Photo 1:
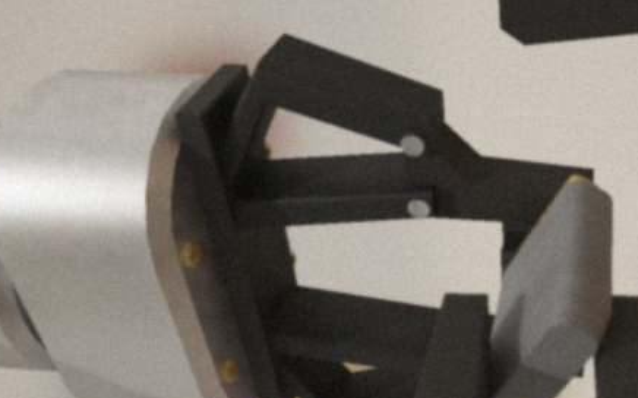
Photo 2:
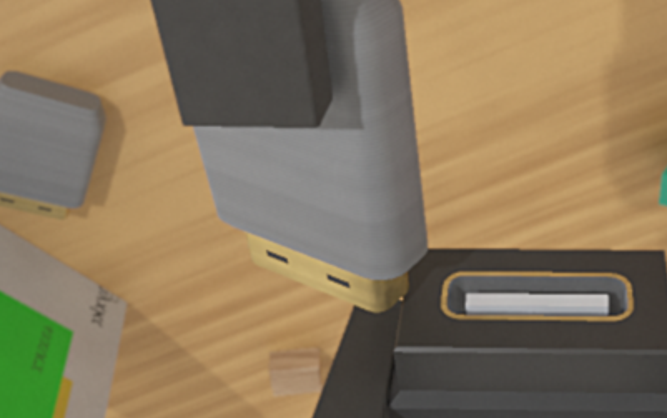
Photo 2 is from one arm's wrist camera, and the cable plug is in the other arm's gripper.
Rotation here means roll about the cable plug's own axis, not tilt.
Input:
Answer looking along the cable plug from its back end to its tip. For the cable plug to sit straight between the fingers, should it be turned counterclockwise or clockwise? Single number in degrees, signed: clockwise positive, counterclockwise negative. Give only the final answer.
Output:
-29

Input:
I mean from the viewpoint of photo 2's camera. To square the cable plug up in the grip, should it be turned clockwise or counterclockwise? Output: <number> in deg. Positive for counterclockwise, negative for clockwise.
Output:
+29

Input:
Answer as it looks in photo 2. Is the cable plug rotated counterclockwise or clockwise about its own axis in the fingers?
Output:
Clockwise

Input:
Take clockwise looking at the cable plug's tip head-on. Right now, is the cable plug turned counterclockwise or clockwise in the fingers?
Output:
Counterclockwise
